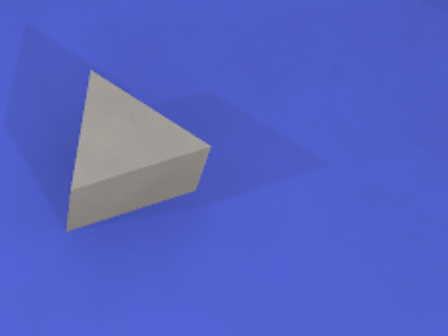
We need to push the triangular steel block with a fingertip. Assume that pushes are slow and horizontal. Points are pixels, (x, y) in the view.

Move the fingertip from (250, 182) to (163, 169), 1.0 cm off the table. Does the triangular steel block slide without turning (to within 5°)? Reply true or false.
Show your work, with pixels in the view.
In the view, it goes mostly left.
The center of mass is at (119, 157). Projected to the push's height, it's at (118, 162).
The push's line passes through the center of mass.
Pushing left, through the center of mass, slides it with almost no turn.
Answer: true
